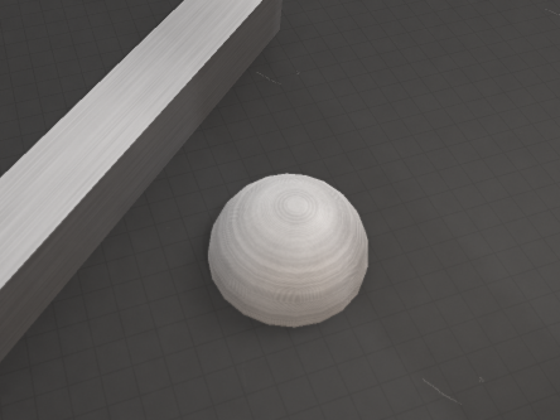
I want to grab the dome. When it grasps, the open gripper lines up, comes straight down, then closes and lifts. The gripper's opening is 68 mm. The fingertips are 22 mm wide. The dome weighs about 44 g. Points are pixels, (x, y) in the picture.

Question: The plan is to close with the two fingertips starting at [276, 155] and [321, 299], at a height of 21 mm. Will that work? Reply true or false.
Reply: false
